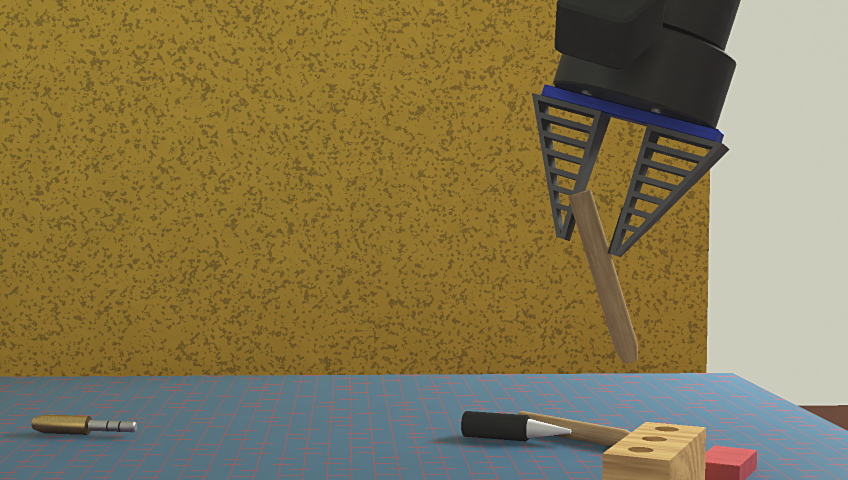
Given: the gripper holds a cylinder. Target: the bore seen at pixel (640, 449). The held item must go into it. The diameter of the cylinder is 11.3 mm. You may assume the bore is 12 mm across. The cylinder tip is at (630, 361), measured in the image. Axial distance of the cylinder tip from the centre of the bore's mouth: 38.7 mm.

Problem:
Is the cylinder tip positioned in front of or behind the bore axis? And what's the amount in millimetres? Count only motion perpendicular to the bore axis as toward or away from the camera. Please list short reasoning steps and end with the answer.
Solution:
Leading end at (630, 361), bore at (640, 449)
Gap along the axis ≈ 38.7 mm
Pushed straight in, it lands at (629, 441)
Its miss has a component of 7.9 px away from the viewer
Scale that way ≈ 0.46 px/mm
Offset = 7.9 / 0.46 = 17.2 mm
Answer: behind, 17.2 mm
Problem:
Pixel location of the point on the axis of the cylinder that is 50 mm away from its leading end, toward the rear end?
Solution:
(600, 261)
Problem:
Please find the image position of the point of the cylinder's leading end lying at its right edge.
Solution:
(637, 359)
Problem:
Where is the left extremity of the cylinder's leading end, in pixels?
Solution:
(623, 363)
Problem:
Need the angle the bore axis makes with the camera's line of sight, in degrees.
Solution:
77°
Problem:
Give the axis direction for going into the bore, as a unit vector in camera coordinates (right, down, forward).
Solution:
[-0.01, 1.00, 0.05]
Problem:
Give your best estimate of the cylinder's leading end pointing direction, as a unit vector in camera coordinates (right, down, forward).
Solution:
[0.30, 0.95, 0.05]
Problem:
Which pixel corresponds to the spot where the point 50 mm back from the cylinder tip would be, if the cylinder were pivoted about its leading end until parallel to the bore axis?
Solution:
(632, 256)
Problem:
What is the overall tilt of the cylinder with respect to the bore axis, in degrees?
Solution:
18°
